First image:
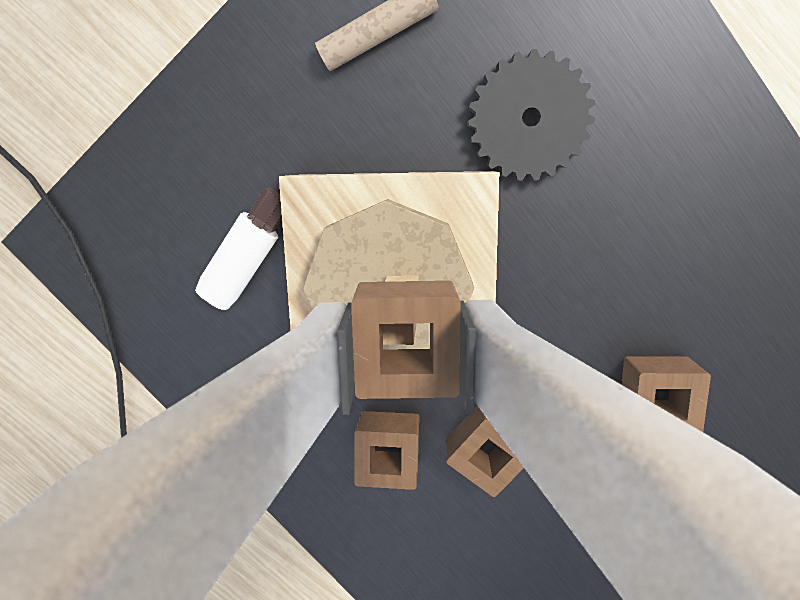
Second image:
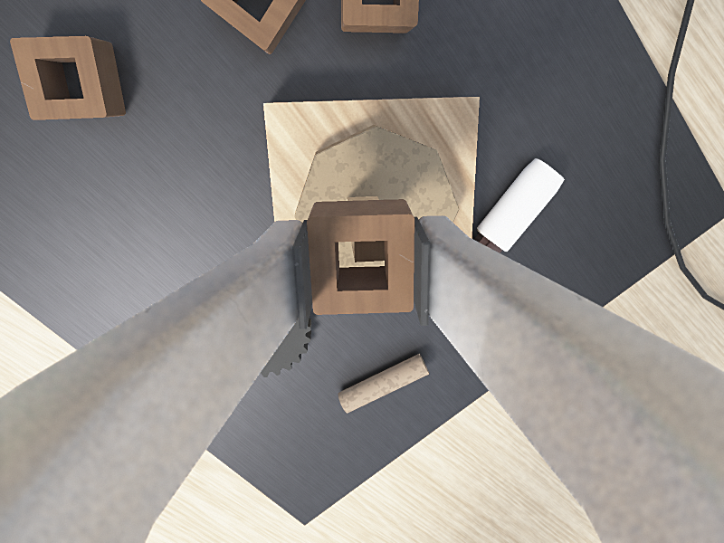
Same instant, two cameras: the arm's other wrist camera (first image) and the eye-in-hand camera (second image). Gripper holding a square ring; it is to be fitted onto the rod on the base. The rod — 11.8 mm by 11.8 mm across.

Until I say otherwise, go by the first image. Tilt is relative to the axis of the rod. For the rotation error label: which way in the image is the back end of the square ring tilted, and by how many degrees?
Right, 4°

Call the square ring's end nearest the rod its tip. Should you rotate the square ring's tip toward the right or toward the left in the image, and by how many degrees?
Toward the right, 4°

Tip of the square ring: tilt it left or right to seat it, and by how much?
Right by 4°

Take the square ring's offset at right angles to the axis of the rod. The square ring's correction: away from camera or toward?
Away from the camera.

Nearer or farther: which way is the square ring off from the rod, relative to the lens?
Nearer

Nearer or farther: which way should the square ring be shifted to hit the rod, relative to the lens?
Farther

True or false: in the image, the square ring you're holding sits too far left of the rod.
False

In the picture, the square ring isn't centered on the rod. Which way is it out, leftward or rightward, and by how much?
Rightward, 4 mm

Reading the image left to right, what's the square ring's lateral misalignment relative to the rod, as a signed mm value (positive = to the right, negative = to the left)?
+4 mm
